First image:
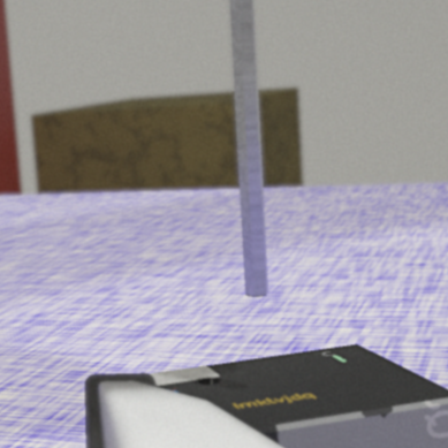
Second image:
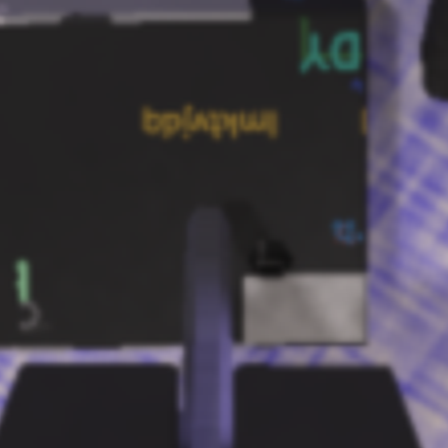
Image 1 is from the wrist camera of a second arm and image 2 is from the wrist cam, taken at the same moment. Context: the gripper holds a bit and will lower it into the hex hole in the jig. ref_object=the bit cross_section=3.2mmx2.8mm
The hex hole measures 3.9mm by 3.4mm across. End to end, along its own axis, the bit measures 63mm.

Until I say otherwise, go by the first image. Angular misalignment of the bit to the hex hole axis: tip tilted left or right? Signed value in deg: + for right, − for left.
-0.2

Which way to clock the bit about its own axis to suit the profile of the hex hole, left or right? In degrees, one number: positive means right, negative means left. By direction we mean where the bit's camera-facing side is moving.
1.7

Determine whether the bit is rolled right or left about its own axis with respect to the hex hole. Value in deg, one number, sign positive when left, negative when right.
1.7

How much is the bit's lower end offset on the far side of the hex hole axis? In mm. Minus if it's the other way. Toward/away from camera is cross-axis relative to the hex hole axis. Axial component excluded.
-5.3
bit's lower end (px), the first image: [257, 294]
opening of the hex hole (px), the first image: [207, 381]
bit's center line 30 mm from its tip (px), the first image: [244, 62]
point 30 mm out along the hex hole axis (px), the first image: [194, 165]
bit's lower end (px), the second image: [208, 223]
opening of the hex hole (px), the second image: [270, 260]
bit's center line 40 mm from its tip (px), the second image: [206, 423]
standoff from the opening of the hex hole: 13.0 mm
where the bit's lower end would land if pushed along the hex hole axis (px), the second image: [208, 174]
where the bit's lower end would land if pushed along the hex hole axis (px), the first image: [262, 391]

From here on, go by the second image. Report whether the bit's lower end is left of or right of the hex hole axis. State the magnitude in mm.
left, 4.8 mm

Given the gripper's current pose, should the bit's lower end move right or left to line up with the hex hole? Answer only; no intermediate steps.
right

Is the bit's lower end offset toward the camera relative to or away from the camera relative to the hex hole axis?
toward

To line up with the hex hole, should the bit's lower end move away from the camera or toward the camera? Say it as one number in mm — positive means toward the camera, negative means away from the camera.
-7.5
